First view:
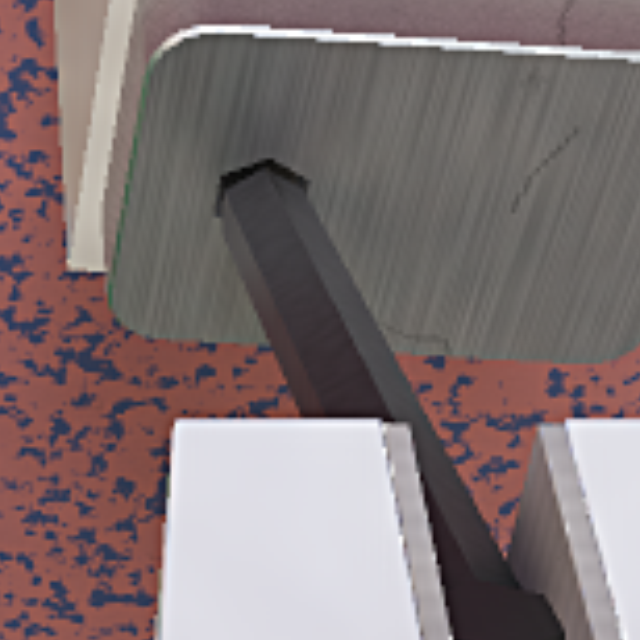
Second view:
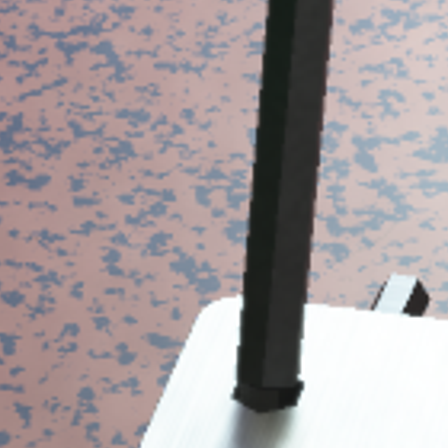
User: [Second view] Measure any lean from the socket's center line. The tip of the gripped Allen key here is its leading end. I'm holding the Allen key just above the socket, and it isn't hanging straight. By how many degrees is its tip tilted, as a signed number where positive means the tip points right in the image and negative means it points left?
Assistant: -6°

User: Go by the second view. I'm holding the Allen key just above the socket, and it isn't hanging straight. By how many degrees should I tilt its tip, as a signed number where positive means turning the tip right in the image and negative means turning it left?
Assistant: 6°

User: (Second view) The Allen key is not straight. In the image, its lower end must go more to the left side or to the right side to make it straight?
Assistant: right

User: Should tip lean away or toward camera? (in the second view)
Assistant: away

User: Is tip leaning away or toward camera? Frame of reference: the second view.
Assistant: toward
